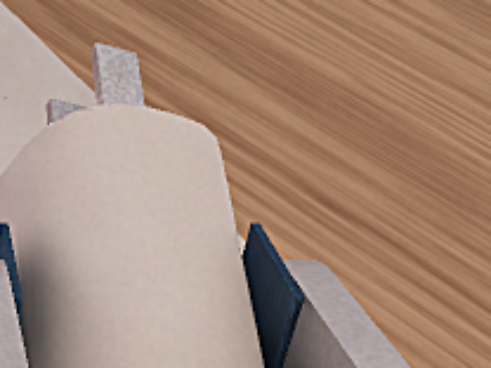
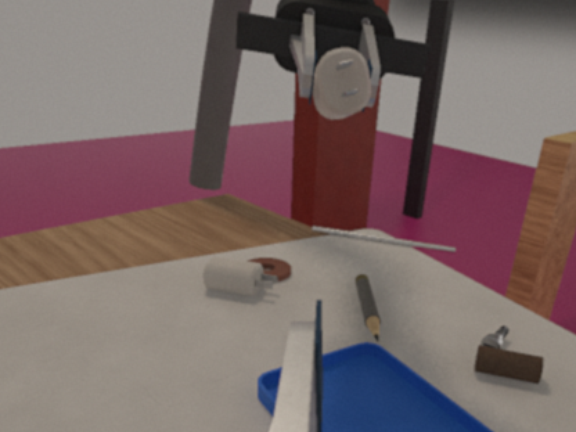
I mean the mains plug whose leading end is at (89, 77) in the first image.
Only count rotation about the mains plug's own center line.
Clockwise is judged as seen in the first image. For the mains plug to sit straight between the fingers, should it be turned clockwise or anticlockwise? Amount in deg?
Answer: anticlockwise, 19 degrees
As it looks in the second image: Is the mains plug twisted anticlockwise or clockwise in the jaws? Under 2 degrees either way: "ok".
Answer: anticlockwise
